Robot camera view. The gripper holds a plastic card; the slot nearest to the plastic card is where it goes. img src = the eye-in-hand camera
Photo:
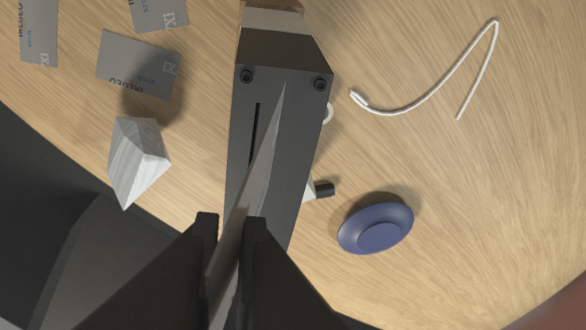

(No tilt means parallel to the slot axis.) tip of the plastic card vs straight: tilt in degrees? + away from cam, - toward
+2°
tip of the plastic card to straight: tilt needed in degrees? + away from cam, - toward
-2°
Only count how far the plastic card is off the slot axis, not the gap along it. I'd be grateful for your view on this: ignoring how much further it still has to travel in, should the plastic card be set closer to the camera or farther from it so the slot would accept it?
farther
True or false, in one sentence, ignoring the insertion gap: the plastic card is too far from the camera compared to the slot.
False, it is not too far from the camera.
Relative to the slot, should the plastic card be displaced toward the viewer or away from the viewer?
Away from the viewer
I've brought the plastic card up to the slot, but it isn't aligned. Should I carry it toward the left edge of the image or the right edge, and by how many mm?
The left edge, 11.0 mm
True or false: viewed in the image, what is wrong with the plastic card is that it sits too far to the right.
True
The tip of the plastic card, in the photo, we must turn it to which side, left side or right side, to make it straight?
left
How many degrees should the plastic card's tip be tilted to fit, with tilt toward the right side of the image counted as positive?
-13°
